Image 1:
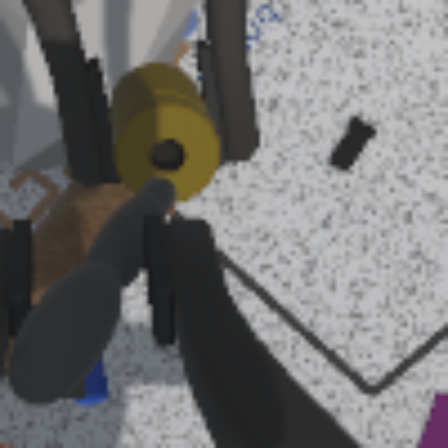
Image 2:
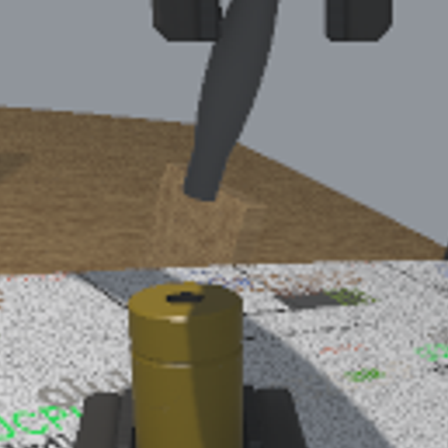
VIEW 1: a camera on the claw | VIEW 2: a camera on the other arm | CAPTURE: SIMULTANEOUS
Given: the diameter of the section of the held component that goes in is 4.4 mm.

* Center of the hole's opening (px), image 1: (168,156)
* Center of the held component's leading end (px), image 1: (160,192)
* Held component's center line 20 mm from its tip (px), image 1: (119,253)
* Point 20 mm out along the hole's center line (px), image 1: (181,210)
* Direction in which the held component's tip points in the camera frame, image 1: [0.28, -0.37, 0.88]
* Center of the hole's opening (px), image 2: (184,298)
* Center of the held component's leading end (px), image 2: (198,195)
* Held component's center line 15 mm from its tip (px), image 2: (232,79)
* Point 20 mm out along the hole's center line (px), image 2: (179,142)
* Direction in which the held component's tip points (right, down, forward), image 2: [-0.26, 0.86, 0.43]
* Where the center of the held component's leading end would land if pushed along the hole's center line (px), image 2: (201,298)
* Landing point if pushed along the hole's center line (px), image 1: (153,157)
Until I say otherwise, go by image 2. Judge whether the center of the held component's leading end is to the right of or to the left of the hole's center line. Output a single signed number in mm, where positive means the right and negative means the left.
+2.1
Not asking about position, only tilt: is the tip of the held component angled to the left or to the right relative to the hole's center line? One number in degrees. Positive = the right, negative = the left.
-17
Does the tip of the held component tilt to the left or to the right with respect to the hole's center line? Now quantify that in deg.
17 deg left
